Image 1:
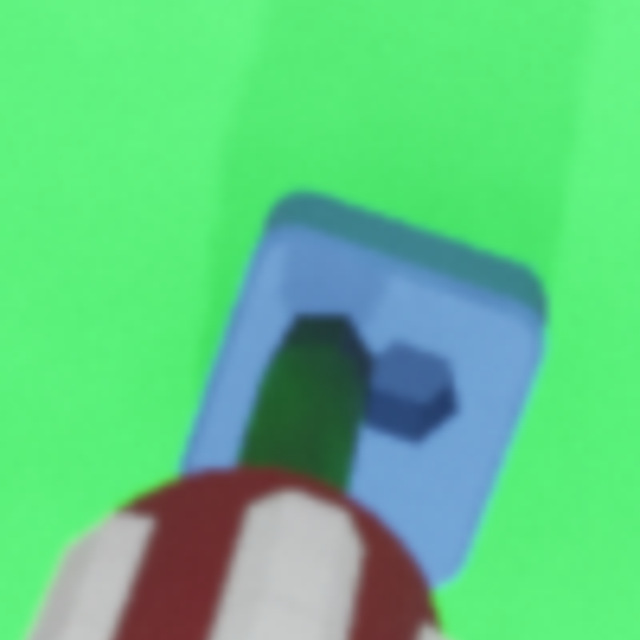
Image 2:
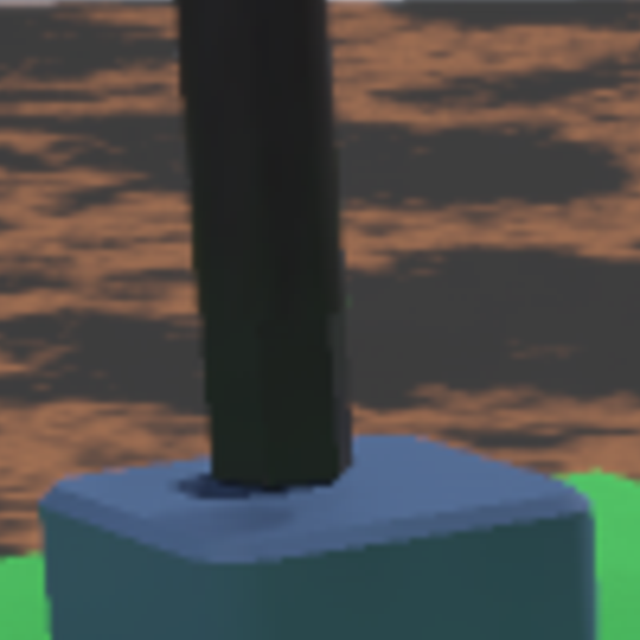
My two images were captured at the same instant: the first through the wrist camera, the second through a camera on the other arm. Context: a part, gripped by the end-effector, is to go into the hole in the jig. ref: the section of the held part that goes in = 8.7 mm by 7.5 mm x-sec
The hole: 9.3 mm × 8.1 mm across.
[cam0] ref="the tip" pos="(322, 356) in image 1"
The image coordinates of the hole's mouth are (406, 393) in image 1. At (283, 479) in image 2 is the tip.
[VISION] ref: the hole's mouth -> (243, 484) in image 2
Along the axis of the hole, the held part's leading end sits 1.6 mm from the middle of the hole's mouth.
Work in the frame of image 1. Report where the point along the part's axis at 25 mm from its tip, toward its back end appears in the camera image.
(295, 463)
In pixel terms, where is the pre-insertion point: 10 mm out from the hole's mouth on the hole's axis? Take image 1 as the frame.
(399, 434)
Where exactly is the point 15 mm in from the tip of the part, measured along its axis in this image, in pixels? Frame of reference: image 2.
(266, 221)
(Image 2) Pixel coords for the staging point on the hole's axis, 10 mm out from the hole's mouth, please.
(231, 317)
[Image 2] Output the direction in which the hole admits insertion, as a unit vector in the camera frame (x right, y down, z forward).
[0.00, 0.94, 0.35]
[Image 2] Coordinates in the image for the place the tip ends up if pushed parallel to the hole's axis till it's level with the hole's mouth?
(285, 507)
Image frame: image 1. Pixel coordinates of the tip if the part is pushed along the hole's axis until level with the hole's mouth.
(324, 349)
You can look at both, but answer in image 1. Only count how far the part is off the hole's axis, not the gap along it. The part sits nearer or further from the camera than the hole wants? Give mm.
Nearer, 2.2 mm.
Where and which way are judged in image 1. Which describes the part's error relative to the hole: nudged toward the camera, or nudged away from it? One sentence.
It's nudged toward the camera.
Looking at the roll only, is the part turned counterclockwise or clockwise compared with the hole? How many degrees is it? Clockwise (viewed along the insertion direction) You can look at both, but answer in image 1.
20.1° counterclockwise
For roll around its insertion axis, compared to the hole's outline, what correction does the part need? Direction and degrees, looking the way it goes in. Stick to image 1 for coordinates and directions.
Clockwise 20.1°
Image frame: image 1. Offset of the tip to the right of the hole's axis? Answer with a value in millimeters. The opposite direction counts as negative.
-7.3
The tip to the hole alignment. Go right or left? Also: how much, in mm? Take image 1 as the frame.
7.3 mm right
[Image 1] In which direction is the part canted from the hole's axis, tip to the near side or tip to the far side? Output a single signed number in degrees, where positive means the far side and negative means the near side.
0.0
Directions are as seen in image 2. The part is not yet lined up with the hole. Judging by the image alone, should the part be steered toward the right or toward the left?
Toward the left
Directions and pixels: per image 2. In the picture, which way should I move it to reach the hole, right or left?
left
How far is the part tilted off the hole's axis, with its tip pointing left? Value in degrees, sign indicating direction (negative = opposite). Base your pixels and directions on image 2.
0.0
